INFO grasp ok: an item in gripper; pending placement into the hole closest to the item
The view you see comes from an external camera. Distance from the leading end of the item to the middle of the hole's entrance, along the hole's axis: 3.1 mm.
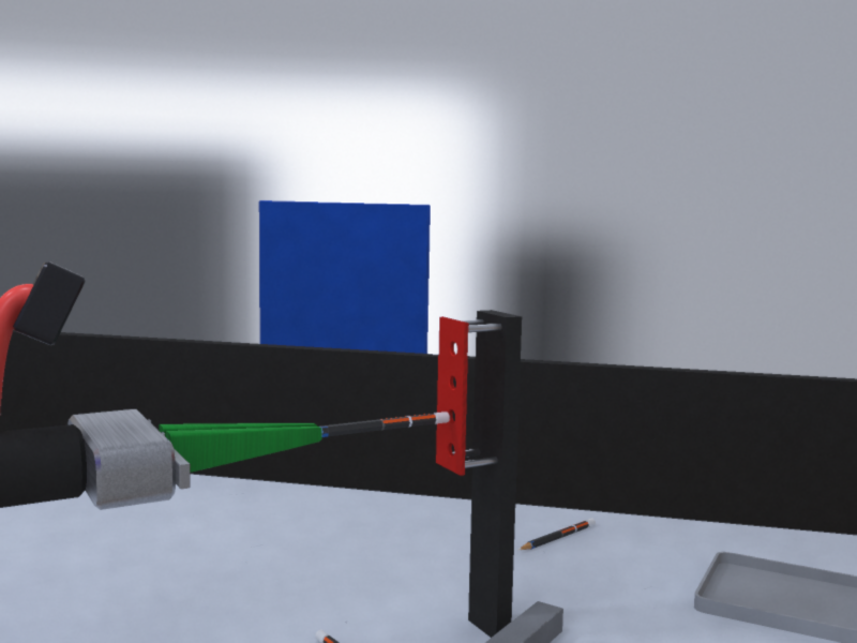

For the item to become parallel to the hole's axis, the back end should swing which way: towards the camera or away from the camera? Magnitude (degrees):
0 deg

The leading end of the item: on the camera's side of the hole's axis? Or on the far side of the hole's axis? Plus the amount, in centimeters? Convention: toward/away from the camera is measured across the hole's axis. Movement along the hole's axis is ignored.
0.0 cm

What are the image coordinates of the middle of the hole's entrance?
[451, 416]

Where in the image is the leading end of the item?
[447, 416]

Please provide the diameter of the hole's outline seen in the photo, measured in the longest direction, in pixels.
13

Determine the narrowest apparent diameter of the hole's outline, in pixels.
7

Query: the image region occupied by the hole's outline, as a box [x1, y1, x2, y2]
[448, 409, 455, 422]

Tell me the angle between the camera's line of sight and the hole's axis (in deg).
60

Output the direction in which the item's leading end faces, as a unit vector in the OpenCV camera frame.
[0.87, -0.05, 0.49]

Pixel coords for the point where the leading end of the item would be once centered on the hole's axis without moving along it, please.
[447, 416]

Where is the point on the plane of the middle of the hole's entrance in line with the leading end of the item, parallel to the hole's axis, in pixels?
[451, 416]

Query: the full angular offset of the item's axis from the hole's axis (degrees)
0
